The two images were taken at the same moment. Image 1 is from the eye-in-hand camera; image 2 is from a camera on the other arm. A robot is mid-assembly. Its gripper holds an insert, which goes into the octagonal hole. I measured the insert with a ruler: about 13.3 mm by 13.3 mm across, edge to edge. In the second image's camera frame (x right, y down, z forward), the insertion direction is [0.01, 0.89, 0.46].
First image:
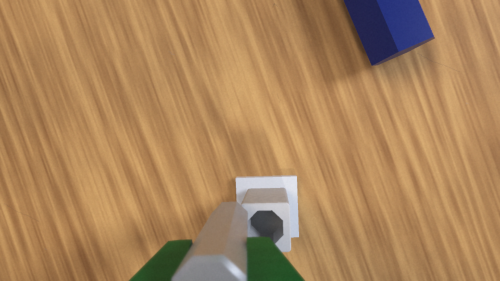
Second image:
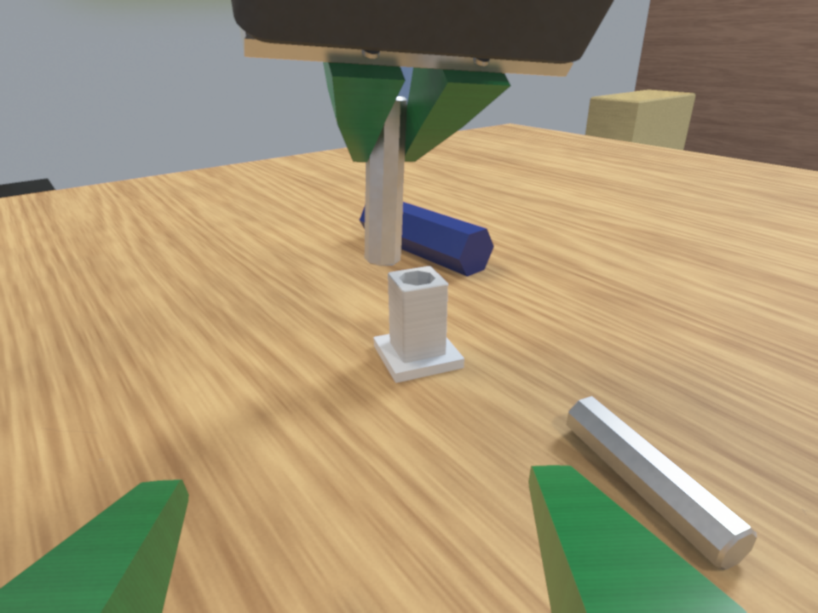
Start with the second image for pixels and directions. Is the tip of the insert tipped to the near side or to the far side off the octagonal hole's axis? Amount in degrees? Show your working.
If it were straight, the insert would be seen about 67° from end-on
It's seen about 72° from end-on
Its tail end leans 72 - 67 = 5° to the far side, so its tip points to the near side
=> Near side, 5°

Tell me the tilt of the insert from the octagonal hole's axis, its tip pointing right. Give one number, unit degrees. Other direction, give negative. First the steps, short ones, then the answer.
Tip at (382, 261)
50 mm back along its center line: (386, 129)
If it were straight, that would be at (377, 130)
The difference has a component of 7.8 px right
At about 2.8 px/mm, that's 7.8 / 2.8 = 2.8 mm
Its tail end leans asin(2.8 / 50) = 3° that way, so its tip points left
=> -3

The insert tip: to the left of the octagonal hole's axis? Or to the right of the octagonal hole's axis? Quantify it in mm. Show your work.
Tip at (382, 261), octagonal hole at (417, 277)
Gap along the axis ≈ 6.9 mm
Pushed straight in, it lands at (382, 277)
Its miss has a component of 34.3 px left
Scale that way ≈ 2.48 px/mm
Offset = 34.3 / 2.48 = 13.8 mm
=> Left, 13.8 mm

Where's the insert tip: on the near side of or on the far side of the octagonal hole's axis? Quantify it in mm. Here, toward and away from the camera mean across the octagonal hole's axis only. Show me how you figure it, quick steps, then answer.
The second image: tip at (382, 261), octagonal hole at (417, 277)
The first image: tip at (230, 219), octagonal hole at (265, 228)
Let g be the gap along the axis, d the offset away from the second image's camera, and s the offset to the right in the second image
s ≈ -13.8 mm
In the second image it looks 6.5 mm out along the axis: 0.91 g + 0.41 d + 0.01 s = 6.5
In the first image it looks -1.8 mm out along the axis: 0.3 g - 0.93 d + 0.2 s = -1.8
Solving: g = 6.8 mm, d = 1.2 mm
=> Far side, 1.2 mm
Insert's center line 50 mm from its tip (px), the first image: (215, 270)
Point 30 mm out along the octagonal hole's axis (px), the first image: (262, 259)
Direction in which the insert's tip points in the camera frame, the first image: [0.00, 0.04, 1.00]
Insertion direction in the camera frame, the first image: [0.08, -0.03, 1.00]
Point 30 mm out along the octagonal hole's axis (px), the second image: (417, 205)
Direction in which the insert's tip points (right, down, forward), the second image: [-0.05, 0.92, 0.38]
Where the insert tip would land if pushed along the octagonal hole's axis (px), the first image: (232, 214)

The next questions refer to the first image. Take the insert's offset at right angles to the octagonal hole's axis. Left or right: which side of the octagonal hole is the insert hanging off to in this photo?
left
